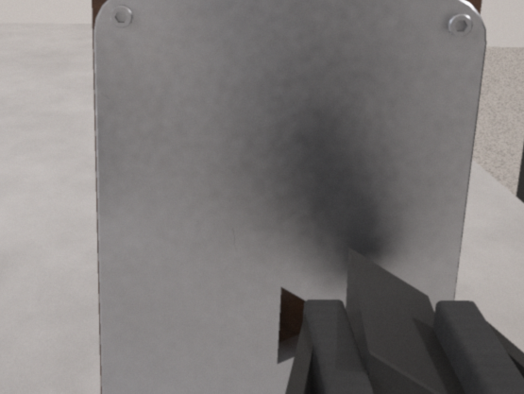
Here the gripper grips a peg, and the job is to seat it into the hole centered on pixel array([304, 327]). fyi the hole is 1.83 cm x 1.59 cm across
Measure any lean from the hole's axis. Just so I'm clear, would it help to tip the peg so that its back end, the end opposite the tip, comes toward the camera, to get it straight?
No

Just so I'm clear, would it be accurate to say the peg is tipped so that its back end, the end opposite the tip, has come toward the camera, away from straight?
Yes

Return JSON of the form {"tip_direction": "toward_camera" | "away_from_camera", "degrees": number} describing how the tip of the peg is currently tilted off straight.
{"tip_direction": "away_from_camera", "degrees": 4}

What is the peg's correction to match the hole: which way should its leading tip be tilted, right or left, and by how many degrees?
Left, 4 degrees

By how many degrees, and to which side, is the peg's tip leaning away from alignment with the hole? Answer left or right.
4 degrees, right

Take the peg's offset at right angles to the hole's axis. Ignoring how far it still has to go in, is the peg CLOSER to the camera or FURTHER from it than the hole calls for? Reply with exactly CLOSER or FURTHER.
CLOSER

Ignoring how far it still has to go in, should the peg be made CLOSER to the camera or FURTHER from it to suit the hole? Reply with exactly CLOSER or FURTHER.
FURTHER

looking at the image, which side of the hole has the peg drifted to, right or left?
right

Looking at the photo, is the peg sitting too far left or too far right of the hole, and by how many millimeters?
Too far right, 14.8 mm

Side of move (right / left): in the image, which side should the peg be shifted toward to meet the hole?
Left
